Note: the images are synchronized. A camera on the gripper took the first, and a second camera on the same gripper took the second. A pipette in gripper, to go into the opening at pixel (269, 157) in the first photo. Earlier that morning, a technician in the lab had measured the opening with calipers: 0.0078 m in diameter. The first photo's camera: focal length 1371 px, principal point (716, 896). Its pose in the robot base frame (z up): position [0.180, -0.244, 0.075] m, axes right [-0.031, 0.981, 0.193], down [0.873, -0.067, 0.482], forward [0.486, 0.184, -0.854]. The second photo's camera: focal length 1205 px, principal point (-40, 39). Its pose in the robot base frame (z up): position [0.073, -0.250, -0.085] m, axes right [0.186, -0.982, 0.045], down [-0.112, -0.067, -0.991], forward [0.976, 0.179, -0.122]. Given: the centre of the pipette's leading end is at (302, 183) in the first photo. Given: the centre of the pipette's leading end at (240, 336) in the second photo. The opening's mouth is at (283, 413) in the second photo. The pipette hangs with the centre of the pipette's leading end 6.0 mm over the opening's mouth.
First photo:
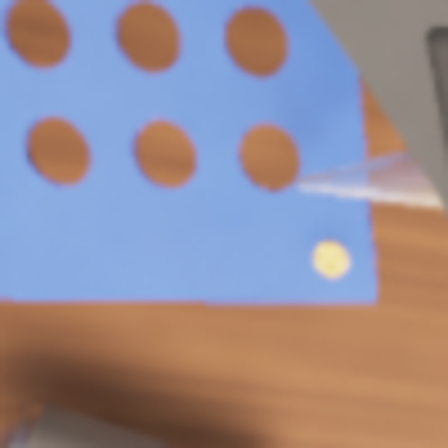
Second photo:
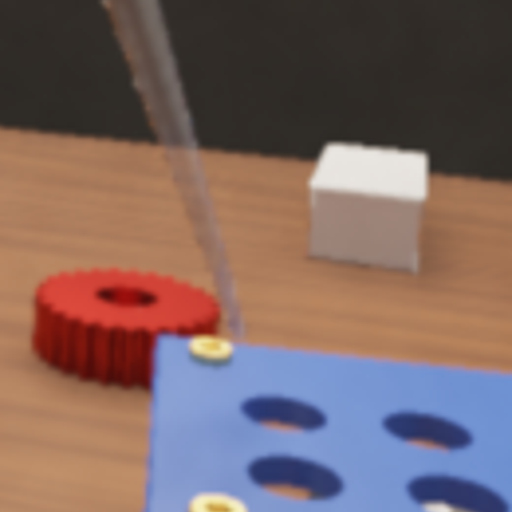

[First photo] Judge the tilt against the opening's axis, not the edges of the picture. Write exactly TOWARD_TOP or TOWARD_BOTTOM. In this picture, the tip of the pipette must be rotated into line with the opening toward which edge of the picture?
TOWARD_TOP

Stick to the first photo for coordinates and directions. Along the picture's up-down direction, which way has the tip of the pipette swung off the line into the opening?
Downward

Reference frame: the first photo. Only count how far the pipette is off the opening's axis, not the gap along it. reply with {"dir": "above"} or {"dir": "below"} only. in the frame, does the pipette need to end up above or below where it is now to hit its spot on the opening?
{"dir": "above"}

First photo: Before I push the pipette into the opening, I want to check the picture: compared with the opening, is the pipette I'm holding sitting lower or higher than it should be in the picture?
lower

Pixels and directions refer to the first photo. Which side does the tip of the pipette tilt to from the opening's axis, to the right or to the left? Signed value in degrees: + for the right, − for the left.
-21

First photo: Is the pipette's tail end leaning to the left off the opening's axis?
No

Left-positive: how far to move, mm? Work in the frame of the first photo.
4.1 mm

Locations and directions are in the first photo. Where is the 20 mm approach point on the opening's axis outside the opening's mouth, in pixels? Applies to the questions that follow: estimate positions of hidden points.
(254, 161)

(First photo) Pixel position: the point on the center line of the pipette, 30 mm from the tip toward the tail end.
(386, 178)

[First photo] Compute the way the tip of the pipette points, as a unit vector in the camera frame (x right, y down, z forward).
[-0.53, -0.38, 0.76]

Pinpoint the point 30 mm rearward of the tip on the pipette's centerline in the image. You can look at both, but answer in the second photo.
(143, 38)

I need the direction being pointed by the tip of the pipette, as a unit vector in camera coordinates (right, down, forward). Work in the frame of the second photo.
[0.32, 0.94, 0.10]

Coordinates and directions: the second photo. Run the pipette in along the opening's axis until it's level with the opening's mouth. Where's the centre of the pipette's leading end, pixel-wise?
(236, 396)

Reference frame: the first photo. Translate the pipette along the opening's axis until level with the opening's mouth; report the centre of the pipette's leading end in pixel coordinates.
(305, 181)
